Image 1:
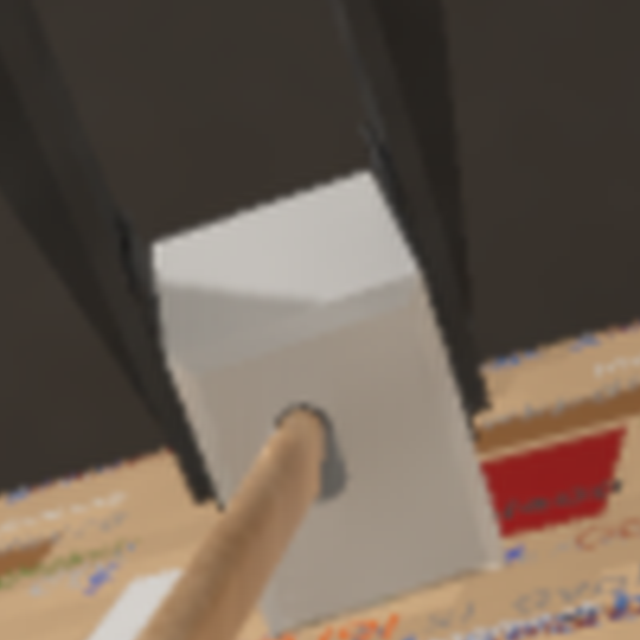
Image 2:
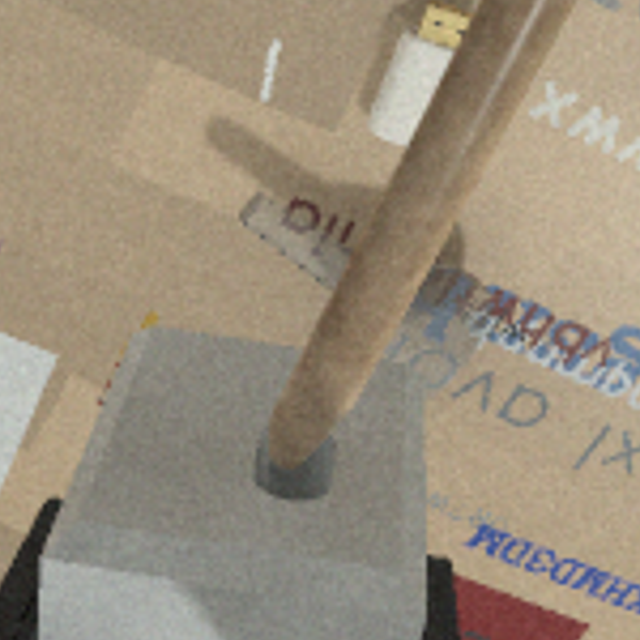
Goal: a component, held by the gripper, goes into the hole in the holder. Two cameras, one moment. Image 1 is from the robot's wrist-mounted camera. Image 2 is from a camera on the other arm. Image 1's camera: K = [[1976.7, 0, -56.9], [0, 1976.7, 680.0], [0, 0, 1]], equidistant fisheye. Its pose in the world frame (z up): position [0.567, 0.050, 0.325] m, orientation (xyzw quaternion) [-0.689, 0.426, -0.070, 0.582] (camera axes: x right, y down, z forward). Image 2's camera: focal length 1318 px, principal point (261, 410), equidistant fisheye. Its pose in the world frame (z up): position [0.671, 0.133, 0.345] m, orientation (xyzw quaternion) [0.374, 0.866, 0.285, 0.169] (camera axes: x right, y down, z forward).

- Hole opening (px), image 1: (310, 454)
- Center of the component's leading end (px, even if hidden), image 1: (308, 443)
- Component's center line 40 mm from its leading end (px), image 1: (216, 596)
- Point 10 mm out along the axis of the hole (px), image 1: (320, 495)
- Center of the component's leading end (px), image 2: (294, 445)
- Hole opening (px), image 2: (295, 459)
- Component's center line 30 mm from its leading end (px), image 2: (466, 120)
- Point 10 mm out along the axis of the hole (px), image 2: (312, 347)
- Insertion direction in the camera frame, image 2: [-0.11, 0.86, 0.51]
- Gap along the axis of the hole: 3 mm
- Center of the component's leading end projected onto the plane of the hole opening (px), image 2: (289, 475)
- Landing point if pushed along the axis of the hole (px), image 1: (305, 433)
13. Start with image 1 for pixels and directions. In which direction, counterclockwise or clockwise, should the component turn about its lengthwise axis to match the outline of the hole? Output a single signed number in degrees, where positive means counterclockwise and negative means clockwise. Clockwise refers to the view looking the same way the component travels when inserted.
19.9
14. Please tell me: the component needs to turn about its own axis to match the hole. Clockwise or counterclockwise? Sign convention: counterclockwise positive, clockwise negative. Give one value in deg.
19.9
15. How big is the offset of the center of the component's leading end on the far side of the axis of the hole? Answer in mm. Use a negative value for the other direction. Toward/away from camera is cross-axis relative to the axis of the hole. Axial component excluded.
-3
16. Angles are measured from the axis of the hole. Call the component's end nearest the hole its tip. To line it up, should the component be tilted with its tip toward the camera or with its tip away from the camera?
Tilt it 8.5° with its tip toward the camera.
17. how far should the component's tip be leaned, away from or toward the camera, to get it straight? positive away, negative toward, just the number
-8.5°
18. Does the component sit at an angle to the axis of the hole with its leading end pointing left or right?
Right
